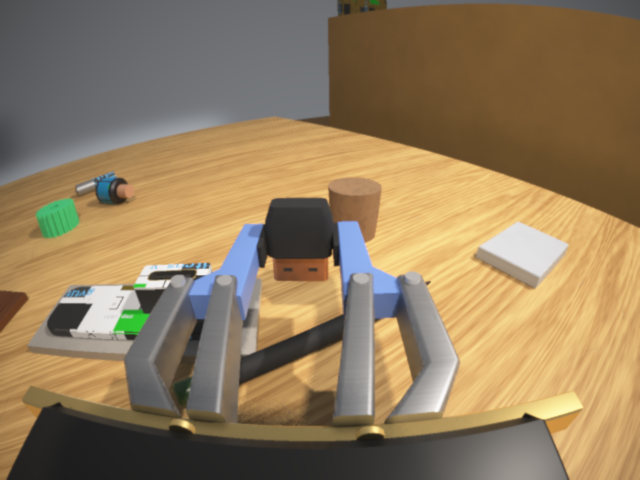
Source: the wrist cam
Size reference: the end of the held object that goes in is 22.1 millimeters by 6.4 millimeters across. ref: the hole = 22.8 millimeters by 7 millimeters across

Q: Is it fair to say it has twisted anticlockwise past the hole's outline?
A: No
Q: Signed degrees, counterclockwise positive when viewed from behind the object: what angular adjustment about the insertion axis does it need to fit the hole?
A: +5
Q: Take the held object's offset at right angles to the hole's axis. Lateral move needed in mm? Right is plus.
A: -54.5 mm
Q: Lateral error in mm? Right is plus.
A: 54.5 mm
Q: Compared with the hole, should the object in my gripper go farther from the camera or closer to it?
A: It should go farther from the camera.
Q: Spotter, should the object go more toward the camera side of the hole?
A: No
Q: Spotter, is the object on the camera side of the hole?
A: Yes
